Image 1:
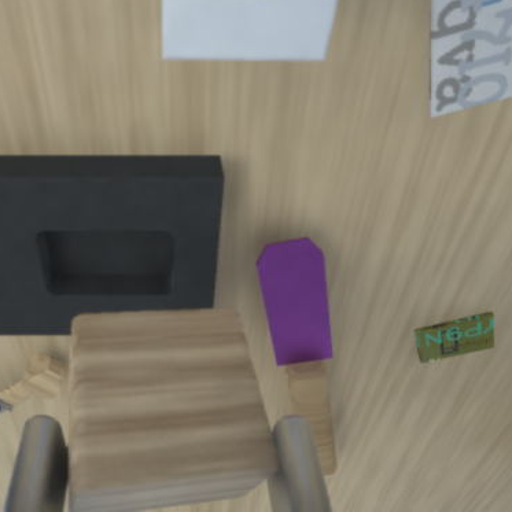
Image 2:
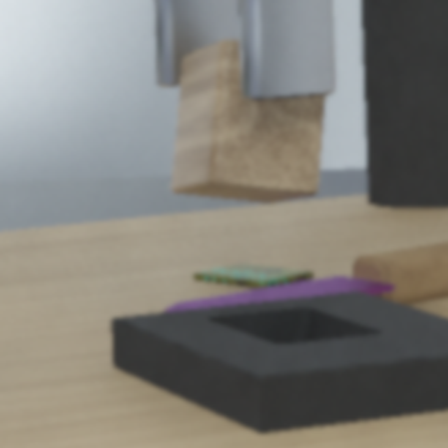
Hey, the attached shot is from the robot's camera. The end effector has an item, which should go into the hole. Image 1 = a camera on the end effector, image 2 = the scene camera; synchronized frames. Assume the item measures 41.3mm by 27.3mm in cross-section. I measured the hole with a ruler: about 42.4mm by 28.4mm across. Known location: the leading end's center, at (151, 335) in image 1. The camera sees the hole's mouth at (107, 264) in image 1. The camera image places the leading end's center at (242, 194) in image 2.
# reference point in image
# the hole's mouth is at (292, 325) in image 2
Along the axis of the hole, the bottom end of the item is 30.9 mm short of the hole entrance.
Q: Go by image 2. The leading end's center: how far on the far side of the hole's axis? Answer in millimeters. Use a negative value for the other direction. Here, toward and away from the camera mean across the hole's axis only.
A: +11.7
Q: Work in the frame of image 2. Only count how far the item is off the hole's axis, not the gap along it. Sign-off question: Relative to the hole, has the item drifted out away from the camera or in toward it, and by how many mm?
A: Out away from the camera, 11.7 mm
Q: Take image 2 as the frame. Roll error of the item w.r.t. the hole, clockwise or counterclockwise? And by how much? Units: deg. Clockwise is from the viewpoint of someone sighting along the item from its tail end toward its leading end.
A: 10° clockwise
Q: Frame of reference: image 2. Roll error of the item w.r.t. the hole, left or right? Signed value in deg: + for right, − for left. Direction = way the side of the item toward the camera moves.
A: -10
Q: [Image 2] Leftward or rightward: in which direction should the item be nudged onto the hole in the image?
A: Rightward
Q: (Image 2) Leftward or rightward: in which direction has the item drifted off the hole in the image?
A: Leftward
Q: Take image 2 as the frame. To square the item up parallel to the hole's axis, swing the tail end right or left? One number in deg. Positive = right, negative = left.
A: -7
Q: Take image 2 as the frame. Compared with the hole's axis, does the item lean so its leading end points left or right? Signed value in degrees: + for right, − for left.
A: -7
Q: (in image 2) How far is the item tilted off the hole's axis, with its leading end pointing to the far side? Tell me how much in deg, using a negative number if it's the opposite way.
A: -12
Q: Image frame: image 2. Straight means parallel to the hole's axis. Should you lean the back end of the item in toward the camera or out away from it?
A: toward
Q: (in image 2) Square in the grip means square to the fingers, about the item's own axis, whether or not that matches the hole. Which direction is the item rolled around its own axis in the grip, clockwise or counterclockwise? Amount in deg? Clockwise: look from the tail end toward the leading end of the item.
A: 11° clockwise
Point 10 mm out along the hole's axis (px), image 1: (103, 288)
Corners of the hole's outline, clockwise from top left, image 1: (33, 230), (173, 230), (172, 295), (47, 295)
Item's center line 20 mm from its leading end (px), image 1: (161, 417)
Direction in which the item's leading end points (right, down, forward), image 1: [-0.14, -0.71, 0.69]
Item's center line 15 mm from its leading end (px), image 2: (247, 134)
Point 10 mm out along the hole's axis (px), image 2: (291, 284)
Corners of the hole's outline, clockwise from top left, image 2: (202, 317), (306, 306), (387, 333), (277, 345)
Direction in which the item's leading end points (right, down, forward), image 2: [-0.10, 0.99, -0.09]
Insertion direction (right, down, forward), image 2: [0.06, 0.99, 0.10]
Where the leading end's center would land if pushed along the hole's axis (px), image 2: (247, 317)
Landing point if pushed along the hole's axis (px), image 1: (154, 253)
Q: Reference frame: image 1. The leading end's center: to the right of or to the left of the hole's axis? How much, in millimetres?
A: 14.6 mm right
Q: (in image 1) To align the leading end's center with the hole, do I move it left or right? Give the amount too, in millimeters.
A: 14.6 mm left
